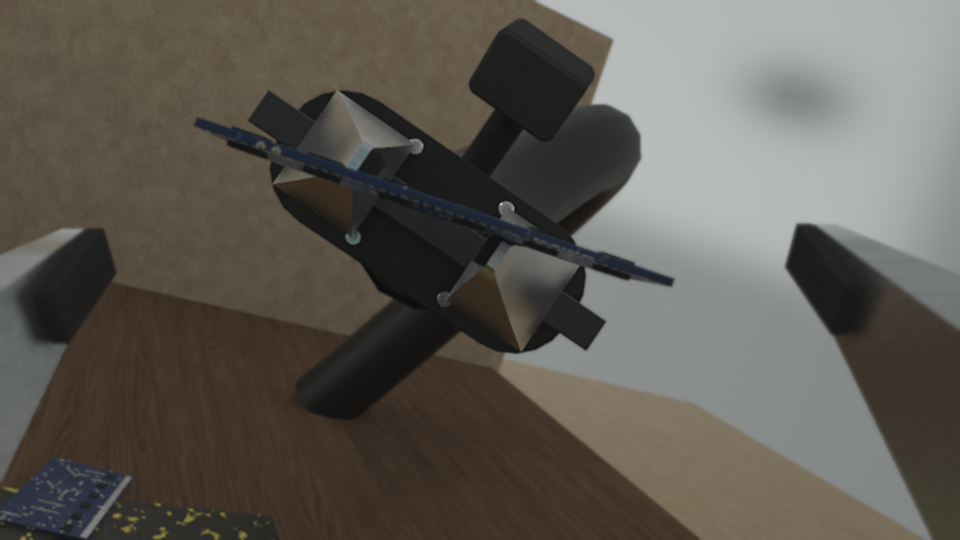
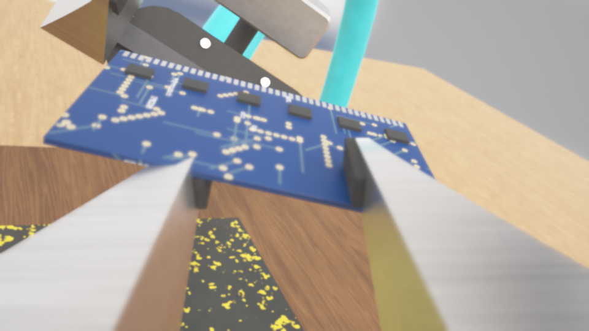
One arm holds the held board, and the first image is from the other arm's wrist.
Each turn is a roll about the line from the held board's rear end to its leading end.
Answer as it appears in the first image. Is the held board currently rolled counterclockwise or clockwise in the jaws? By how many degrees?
counterclockwise, 16 degrees

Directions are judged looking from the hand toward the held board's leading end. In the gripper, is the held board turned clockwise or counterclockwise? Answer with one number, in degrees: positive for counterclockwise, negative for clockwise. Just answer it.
-16

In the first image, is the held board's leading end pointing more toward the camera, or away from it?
toward
